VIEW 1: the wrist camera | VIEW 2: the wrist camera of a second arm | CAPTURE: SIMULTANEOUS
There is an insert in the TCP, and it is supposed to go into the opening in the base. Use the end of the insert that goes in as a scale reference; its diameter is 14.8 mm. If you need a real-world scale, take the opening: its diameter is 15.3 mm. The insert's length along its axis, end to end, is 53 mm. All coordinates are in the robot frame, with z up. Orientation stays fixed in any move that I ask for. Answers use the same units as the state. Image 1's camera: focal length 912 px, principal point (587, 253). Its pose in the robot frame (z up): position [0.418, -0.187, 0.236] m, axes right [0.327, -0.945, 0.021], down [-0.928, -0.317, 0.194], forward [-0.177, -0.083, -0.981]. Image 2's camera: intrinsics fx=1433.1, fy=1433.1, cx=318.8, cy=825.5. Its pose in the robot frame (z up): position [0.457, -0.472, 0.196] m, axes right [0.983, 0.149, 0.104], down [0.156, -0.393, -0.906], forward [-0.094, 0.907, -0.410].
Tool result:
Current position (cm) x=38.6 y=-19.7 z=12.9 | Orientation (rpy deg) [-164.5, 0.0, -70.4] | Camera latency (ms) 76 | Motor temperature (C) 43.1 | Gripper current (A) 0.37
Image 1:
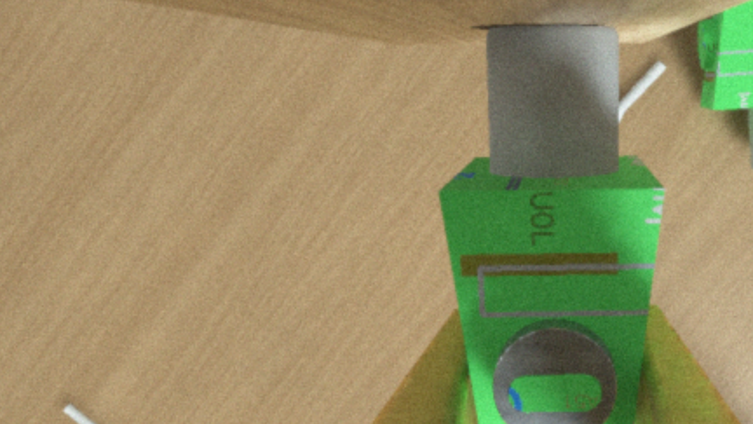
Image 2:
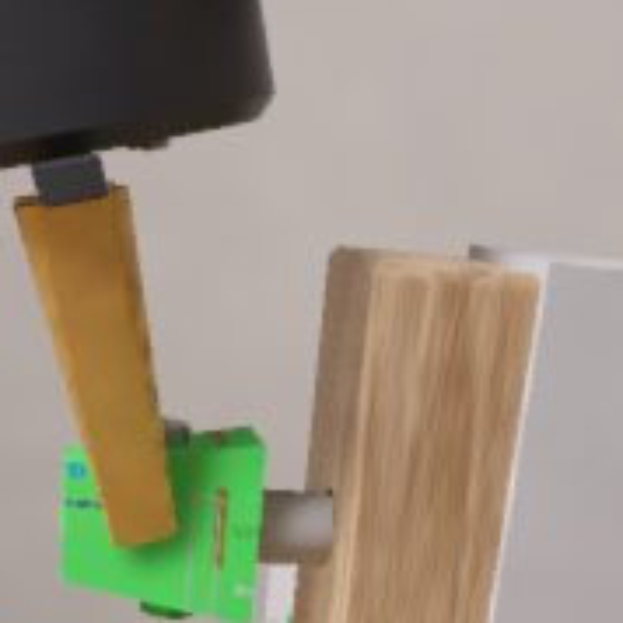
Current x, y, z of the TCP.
x=38.6 y=-19.7 z=12.9
